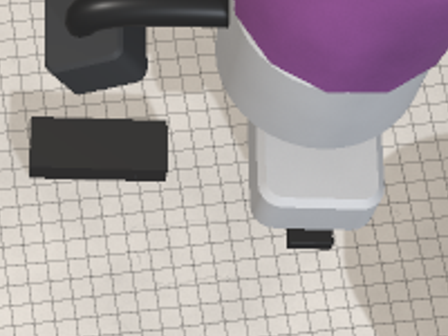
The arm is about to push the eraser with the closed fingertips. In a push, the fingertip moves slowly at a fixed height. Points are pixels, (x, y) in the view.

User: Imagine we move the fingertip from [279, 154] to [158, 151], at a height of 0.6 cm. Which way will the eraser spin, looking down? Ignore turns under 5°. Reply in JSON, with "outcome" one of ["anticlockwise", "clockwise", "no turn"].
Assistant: {"outcome": "no turn"}
